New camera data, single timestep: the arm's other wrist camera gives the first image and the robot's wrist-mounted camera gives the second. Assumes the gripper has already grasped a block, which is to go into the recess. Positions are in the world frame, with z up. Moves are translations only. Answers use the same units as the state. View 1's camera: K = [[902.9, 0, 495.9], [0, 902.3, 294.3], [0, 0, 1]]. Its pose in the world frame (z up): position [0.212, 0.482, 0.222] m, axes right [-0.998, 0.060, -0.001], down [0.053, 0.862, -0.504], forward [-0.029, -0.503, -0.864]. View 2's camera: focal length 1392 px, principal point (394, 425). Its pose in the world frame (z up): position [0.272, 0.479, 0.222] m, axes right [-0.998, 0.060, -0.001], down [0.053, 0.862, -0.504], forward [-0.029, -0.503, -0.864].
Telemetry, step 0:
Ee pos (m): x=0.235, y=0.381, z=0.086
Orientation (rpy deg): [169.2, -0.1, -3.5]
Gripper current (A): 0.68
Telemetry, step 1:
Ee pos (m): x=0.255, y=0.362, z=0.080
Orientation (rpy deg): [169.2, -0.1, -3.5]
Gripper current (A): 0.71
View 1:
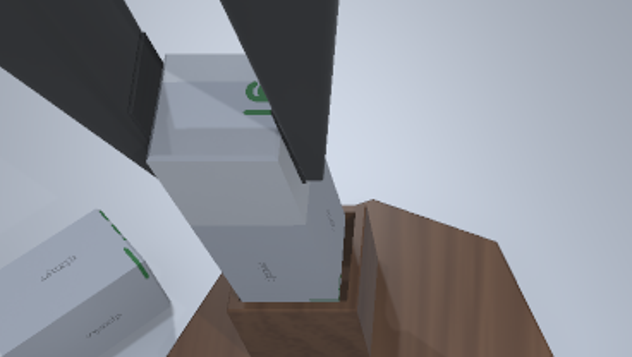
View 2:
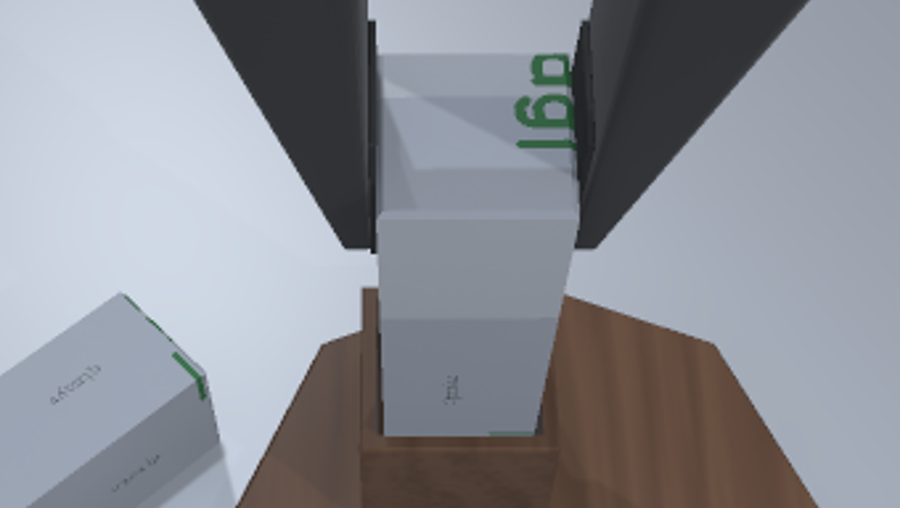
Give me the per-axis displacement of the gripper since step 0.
x=0.020, y=-0.019, z=-0.006
